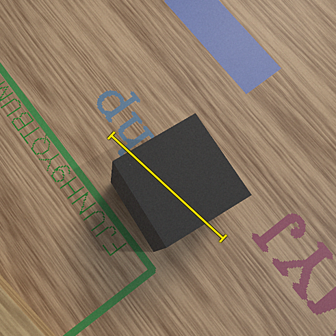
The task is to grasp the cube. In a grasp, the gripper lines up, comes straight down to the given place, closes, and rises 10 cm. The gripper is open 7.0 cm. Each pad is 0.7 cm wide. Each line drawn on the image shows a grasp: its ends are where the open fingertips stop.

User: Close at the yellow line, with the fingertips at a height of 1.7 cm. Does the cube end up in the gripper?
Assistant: Yes
